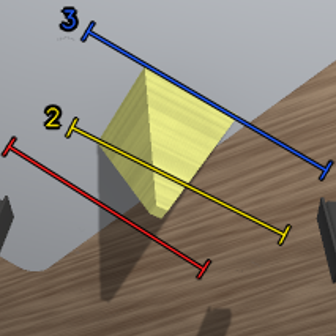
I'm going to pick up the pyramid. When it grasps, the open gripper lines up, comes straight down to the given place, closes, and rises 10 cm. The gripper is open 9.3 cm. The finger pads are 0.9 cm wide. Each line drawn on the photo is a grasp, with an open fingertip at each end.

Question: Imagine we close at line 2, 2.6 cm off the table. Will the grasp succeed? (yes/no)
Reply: yes
